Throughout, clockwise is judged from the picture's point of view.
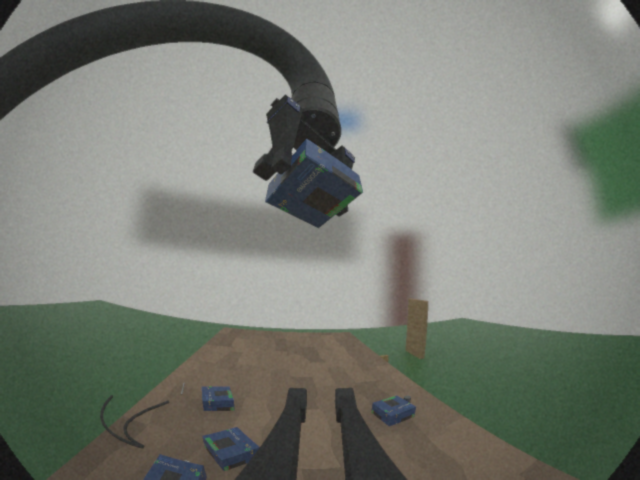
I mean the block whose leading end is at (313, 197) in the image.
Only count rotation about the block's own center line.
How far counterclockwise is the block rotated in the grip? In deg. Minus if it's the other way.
+8

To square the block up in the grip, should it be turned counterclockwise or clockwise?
clockwise
